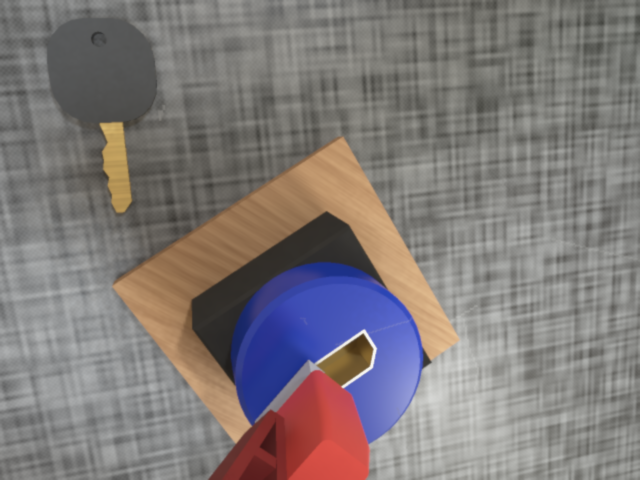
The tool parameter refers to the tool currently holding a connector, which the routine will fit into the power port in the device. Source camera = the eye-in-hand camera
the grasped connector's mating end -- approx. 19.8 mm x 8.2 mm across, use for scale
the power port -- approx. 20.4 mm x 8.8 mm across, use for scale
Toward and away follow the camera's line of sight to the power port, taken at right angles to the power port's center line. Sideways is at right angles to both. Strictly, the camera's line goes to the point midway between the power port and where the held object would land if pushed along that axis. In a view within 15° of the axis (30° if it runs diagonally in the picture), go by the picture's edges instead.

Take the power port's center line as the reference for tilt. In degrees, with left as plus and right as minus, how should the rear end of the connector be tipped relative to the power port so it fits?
-6°
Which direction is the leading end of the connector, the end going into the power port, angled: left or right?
right
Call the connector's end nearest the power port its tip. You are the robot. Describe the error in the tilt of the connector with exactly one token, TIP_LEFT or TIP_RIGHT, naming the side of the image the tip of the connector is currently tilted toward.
TIP_RIGHT
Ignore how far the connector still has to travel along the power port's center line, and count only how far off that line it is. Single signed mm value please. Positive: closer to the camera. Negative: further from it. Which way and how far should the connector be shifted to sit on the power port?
1
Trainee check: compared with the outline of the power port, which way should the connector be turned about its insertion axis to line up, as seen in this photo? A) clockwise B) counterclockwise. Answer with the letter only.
A
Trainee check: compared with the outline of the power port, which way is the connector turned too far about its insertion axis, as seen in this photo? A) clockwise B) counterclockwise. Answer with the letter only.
B
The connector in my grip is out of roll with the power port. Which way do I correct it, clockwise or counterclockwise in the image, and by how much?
Clockwise, by 17°.
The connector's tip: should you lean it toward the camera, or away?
toward
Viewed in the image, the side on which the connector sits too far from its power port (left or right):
Left
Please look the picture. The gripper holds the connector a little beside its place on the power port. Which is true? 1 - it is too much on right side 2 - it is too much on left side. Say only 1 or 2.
2
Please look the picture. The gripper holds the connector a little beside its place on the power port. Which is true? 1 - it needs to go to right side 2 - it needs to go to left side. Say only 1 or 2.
1
